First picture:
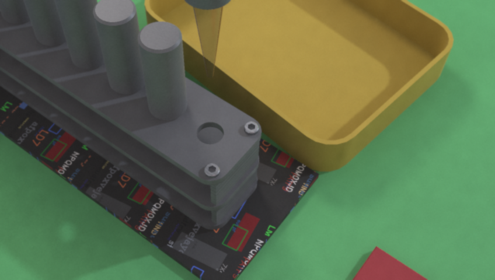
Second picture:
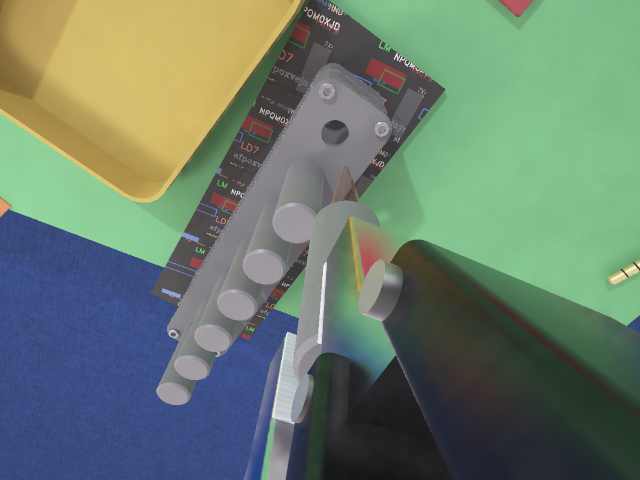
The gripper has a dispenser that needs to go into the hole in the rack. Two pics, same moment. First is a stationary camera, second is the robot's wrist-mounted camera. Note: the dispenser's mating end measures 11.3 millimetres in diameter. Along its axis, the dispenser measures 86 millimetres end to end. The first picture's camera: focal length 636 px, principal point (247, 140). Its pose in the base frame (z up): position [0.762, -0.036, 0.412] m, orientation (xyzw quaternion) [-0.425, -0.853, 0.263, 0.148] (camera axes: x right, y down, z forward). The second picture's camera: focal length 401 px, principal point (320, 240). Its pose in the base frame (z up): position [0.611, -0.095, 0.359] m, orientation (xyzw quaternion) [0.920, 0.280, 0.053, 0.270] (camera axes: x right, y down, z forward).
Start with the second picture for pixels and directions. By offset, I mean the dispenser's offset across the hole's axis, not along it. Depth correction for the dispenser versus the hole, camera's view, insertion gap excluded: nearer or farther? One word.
farther
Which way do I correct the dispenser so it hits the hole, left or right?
left
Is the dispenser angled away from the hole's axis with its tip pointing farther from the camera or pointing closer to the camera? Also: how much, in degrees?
0.0 deg
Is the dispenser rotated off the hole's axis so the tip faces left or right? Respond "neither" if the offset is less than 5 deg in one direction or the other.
neither
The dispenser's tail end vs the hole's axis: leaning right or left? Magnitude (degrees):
0.0 deg
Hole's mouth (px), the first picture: (210, 133)
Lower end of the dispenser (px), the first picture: (210, 75)
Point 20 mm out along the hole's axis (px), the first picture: (209, 104)
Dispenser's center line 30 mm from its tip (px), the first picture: (208, 17)
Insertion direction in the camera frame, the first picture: [-0.03, 0.58, 0.82]
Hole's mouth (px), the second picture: (334, 133)
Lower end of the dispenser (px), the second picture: (345, 169)
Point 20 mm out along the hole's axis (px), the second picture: (333, 149)
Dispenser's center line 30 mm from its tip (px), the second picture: (345, 210)
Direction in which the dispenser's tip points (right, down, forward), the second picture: [0.05, -0.53, 0.85]
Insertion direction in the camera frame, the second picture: [0.05, -0.53, 0.85]
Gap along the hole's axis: 43.6 mm
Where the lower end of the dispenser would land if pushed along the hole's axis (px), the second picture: (345, 131)
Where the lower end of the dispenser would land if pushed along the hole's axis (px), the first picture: (212, 141)
